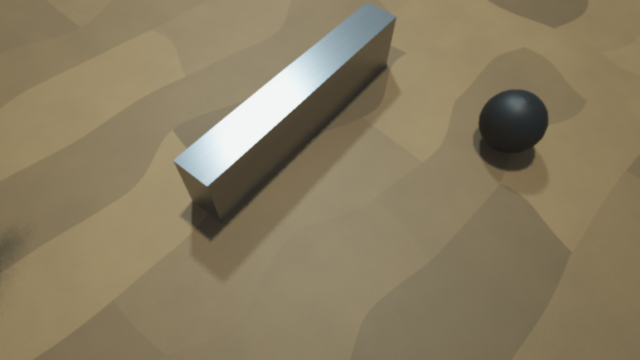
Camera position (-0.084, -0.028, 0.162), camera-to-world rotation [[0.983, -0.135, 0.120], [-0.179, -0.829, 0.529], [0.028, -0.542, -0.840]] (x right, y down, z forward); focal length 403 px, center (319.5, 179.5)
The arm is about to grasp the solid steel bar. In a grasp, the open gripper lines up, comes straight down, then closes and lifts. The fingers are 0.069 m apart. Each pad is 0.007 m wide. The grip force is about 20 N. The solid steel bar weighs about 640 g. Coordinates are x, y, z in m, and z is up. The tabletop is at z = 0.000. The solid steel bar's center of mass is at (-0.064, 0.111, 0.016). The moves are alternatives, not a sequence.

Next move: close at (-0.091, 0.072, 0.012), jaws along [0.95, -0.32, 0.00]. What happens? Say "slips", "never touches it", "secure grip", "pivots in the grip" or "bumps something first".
pivots in the grip

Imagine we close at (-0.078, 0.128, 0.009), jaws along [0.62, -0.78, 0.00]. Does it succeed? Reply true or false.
true

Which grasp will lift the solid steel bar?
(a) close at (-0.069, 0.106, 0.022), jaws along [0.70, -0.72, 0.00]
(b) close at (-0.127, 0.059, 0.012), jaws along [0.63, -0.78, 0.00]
(a)
